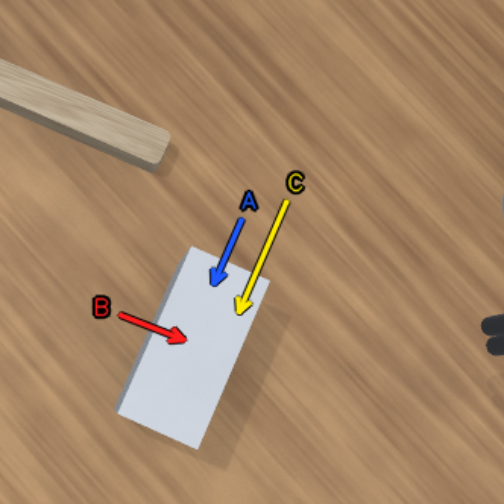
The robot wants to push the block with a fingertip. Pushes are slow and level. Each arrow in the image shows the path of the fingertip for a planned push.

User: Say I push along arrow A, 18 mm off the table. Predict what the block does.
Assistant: It slides along with almost no turn.
